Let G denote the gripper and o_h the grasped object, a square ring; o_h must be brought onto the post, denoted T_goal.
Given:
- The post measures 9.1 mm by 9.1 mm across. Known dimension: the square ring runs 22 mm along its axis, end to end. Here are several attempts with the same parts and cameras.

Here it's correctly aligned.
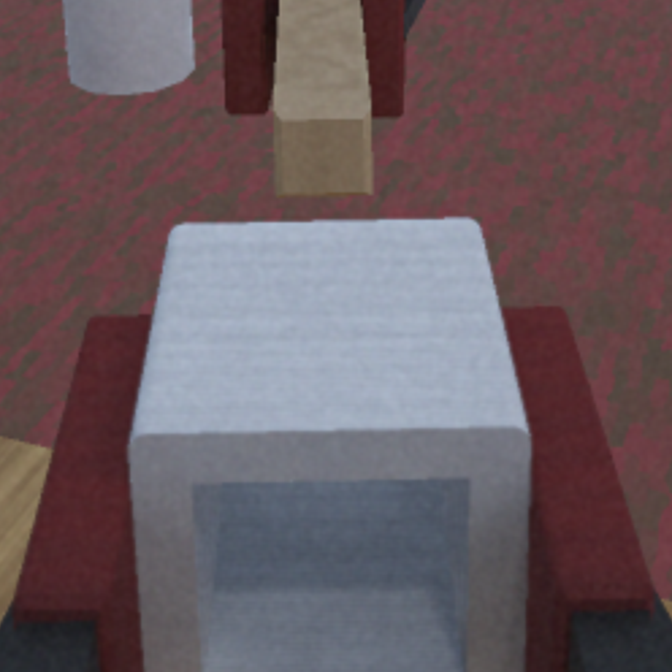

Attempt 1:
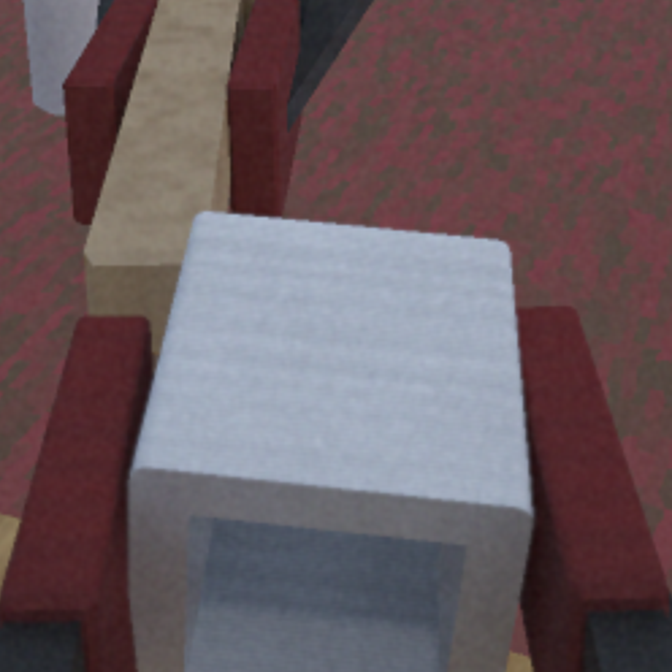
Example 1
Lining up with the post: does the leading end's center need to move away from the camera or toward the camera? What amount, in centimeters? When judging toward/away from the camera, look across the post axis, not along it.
0.2 cm away

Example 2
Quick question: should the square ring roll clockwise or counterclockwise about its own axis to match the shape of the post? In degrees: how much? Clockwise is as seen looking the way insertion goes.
5° counterclockwise
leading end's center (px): [341, 343]

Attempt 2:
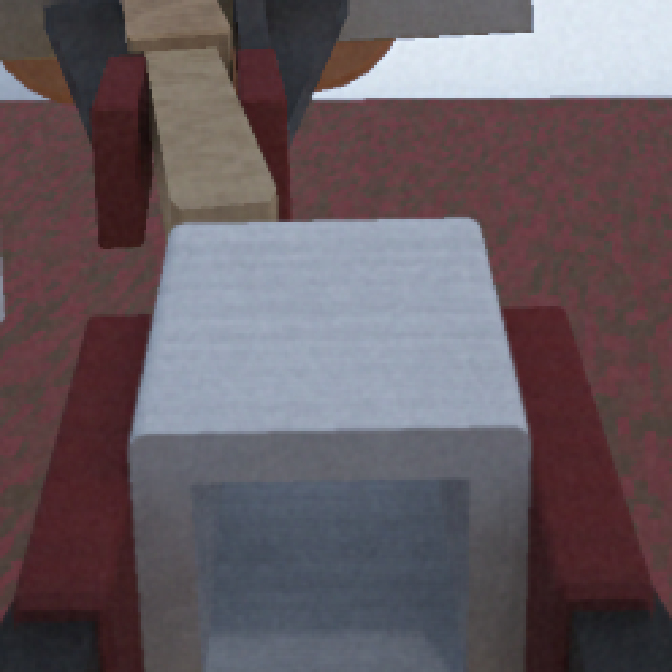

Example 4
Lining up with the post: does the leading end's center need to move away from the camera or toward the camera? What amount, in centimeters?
0.2 cm toward

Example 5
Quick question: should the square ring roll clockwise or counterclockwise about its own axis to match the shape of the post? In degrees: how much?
0°
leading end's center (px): [327, 353]
